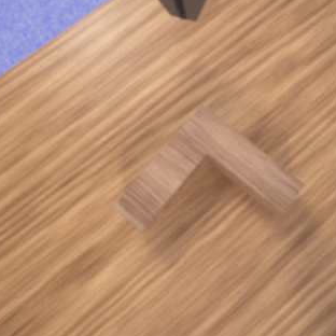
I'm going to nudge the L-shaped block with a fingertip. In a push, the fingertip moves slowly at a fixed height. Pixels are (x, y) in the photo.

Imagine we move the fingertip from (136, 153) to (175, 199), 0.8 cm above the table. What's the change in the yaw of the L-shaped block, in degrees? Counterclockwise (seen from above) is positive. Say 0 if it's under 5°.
33
